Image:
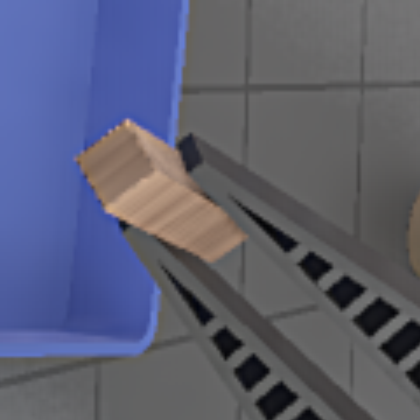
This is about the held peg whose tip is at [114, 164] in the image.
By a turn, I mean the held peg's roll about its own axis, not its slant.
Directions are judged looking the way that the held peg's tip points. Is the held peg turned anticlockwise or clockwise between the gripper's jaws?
Anticlockwise
